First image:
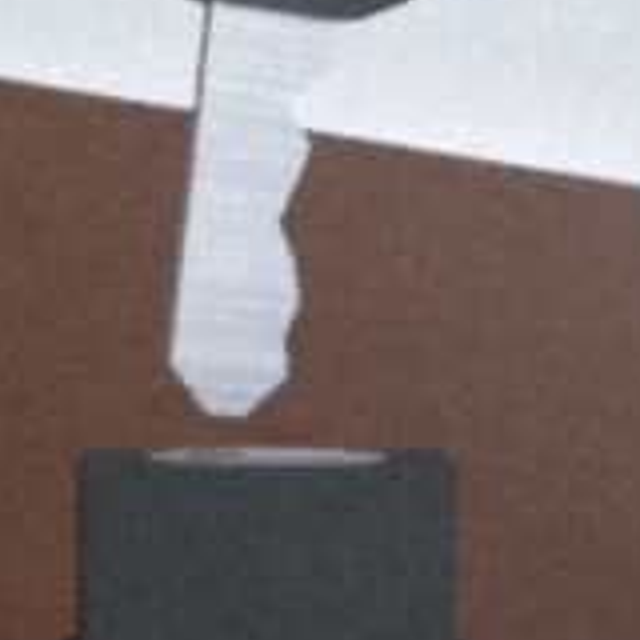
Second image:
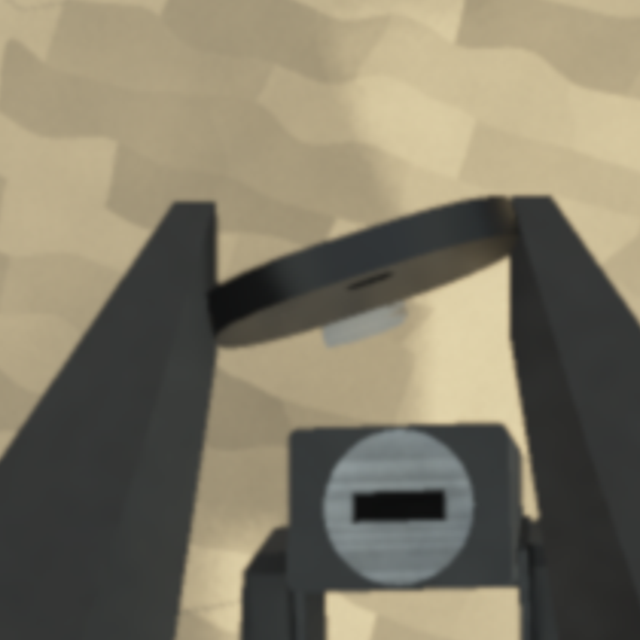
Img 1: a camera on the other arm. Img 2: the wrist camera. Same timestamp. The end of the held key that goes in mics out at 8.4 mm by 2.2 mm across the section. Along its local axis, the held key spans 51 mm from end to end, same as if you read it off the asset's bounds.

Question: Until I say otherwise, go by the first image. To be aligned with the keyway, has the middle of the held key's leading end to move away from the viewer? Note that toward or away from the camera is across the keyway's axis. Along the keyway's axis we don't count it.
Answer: No
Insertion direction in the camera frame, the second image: [0.05, 0.30, 0.95]
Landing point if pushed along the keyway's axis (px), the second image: [366, 329]
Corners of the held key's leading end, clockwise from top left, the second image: [349, 320], [373, 312], [380, 333], [355, 341]
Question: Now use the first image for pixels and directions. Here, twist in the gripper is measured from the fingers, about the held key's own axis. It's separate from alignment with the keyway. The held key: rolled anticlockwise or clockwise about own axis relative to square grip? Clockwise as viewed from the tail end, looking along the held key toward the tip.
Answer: Anticlockwise
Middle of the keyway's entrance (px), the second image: [398, 506]
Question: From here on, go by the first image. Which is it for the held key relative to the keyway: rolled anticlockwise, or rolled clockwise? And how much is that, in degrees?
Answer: Anticlockwise, 17°
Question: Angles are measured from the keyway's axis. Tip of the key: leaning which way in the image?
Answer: Left
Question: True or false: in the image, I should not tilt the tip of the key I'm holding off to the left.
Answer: True
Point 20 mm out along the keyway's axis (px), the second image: [375, 497]
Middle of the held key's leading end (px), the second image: [364, 327]
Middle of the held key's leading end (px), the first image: [222, 413]
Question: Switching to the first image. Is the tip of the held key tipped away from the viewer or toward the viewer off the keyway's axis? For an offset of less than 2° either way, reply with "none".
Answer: none
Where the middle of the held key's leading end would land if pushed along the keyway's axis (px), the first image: [222, 440]
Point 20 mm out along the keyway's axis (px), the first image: [268, 110]
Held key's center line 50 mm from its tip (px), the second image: [364, 253]
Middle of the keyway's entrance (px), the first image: [266, 456]
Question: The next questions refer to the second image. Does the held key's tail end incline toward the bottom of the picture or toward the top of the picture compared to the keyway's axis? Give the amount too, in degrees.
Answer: Down, 1°
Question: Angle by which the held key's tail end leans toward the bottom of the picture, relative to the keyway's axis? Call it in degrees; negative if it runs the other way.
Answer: 1
